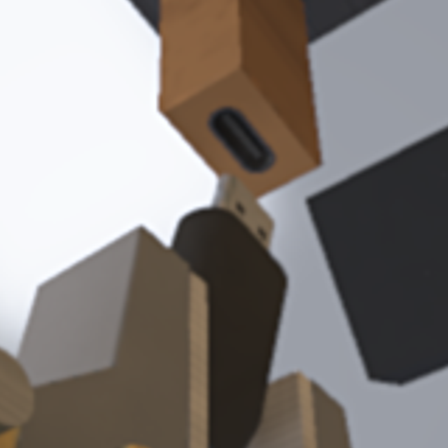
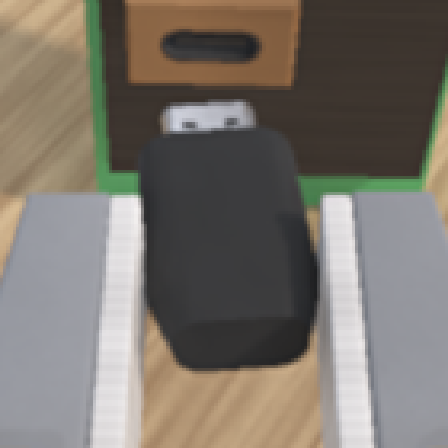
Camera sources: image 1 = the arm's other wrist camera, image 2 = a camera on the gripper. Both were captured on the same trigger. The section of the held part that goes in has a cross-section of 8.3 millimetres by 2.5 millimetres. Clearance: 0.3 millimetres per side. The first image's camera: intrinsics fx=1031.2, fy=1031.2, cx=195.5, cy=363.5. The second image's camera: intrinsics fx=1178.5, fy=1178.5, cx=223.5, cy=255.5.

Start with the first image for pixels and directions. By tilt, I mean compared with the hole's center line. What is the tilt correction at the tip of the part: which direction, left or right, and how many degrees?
Left, 12°
